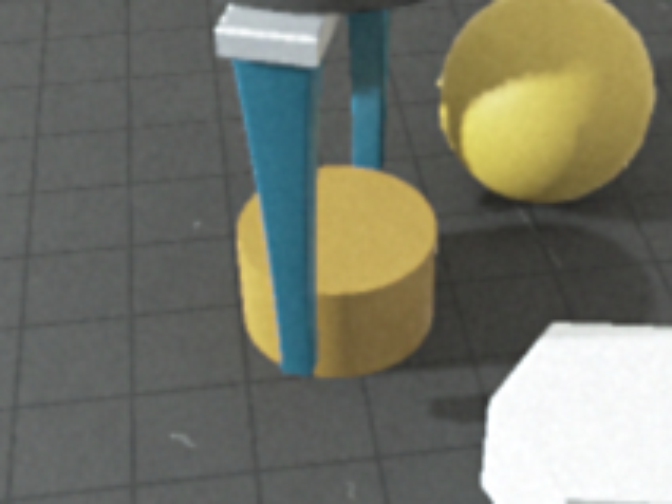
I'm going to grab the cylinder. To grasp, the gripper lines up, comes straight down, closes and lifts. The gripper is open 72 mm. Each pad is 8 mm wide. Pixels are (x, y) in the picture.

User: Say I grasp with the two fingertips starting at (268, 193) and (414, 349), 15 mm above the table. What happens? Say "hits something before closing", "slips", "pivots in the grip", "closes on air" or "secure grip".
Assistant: secure grip
